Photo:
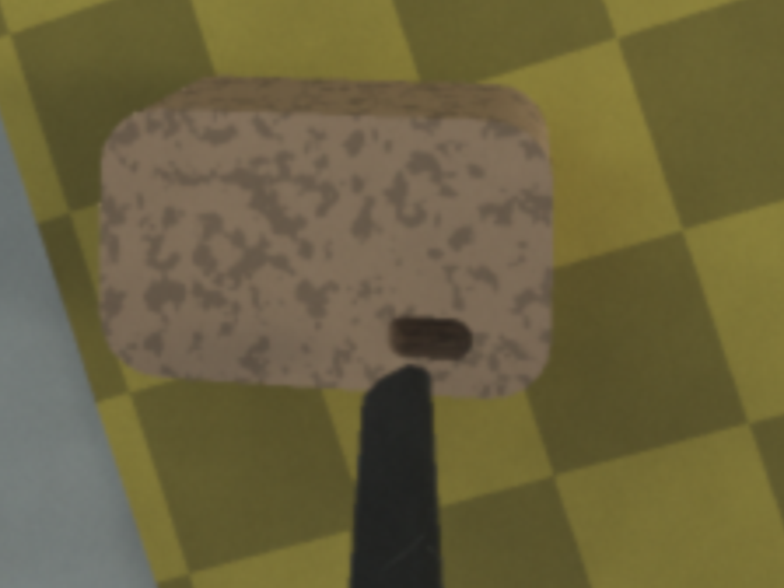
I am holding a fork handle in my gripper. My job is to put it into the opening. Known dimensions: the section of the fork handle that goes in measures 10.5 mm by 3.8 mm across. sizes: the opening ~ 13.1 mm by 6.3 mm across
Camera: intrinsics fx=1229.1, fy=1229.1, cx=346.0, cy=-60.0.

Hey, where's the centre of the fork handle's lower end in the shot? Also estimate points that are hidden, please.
[396, 378]

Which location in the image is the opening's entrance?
[429, 338]

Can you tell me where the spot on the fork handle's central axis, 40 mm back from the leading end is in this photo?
[395, 535]

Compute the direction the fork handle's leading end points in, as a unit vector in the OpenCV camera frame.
[0.04, -0.07, 1.00]

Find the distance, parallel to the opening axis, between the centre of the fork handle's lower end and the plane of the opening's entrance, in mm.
9.1 mm

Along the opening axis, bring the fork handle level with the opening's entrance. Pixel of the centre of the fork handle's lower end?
[403, 354]

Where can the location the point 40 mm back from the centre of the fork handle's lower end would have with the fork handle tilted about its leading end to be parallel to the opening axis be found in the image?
[360, 516]

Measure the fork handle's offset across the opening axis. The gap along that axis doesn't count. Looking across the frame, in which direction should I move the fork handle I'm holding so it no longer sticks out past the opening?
To the right.

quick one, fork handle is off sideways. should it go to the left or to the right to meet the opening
to the right

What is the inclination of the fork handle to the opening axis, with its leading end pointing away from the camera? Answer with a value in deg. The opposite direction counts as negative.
-1

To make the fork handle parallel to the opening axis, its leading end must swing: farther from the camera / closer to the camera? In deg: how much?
farther, 1°

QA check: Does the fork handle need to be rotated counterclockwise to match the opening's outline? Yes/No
No

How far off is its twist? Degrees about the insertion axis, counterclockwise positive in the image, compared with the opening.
+29

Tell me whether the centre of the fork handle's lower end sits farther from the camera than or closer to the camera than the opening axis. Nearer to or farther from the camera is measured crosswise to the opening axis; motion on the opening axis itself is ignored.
farther
